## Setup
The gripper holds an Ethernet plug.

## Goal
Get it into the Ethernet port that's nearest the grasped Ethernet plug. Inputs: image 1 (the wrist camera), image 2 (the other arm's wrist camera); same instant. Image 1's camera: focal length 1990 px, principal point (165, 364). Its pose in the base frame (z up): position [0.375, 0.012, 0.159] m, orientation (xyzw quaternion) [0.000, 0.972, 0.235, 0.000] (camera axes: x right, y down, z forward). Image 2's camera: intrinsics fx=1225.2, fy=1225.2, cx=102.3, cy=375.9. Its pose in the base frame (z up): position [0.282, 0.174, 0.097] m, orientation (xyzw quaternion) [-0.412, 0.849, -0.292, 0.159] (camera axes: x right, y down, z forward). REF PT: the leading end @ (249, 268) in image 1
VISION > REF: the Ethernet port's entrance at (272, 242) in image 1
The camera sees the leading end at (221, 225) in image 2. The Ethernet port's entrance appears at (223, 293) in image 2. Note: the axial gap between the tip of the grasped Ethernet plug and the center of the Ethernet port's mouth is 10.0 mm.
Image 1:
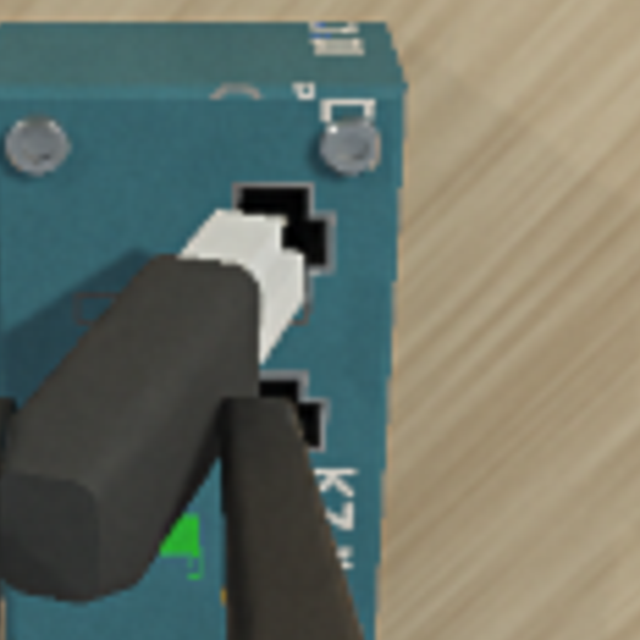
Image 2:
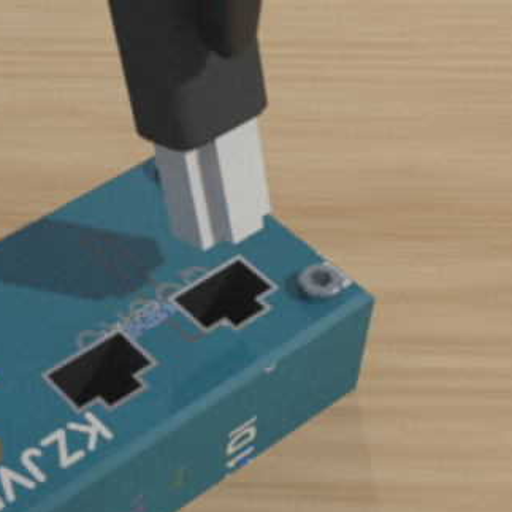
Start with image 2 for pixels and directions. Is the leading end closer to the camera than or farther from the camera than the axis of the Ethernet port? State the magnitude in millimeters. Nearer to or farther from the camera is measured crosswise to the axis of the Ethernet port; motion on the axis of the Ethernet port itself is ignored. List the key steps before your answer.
Image 2: leading end at (221, 225), Ethernet port at (223, 293)
Image 1: leading end at (249, 268), Ethernet port at (272, 242)
Let g be the gap along the axis, d the offset away from image 2's camera, and s the offset to the right in image 2
s ≈ -0.8 mm
In image 2 it looks 9.0 mm out along the axis: 0.68 g + 0.73 d = 9.0
In image 1 it looks 2.3 mm out along the axis: 0.4 g - 0.72 d - 0.57 s = 2.3
Solving: g = 10.0 mm, d = 3.0 mm
Answer: 3.0 mm farther
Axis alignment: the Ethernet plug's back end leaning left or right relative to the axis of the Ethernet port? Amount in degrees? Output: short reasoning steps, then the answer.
Leading end at (221, 225)
30 mm back along its center line: (181, 7)
If it were straight, that would be at (234, 34)
The difference has a component of 55.9 px left
At about 8.62 px/mm, that's 55.9 / 8.62 = 6.5 mm
Its back end leans asin(6.5 / 30) = 13° that way, so its leading end points right
Answer: 13° left
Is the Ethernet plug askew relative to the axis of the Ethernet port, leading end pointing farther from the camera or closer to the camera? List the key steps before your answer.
If it were straight, the Ethernet plug would be seen about 46° from end-on
It's seen about 61° from end-on
Its back end leans 61 - 46 = 15° farther from the camera, so its leading end points closer to the camera
Answer: closer
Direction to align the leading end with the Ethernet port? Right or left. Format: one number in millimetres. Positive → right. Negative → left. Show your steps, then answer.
Leading end at (221, 225), Ethernet port at (223, 293)
Gap along the axis ≈ 10.0 mm
Pushed straight in, it lands at (218, 276)
Its miss has a component of 5.5 px left
Scale that way ≈ 7.26 px/mm
Offset = 5.5 / 7.26 = 0.8 mm
Answer: 0.8
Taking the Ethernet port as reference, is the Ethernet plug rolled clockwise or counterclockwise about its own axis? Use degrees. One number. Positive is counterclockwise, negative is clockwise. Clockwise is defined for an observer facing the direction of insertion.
0
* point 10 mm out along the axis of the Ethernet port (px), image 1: (277, 283)
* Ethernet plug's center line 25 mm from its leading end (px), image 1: (166, 379)
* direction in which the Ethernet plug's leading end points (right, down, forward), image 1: [0.32, -0.42, 0.85]
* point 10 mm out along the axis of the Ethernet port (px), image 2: (226, 241)
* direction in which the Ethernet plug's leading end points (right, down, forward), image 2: [0.22, 0.79, 0.57]
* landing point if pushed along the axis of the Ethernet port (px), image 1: (245, 228)
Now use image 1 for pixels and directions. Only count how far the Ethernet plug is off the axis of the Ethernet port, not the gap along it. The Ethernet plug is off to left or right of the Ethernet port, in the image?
Left
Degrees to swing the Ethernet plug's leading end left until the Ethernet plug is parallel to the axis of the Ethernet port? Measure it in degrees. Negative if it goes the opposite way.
19
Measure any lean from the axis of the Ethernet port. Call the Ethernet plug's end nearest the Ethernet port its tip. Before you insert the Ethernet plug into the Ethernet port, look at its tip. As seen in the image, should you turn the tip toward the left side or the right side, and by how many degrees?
The left side, 19 degrees
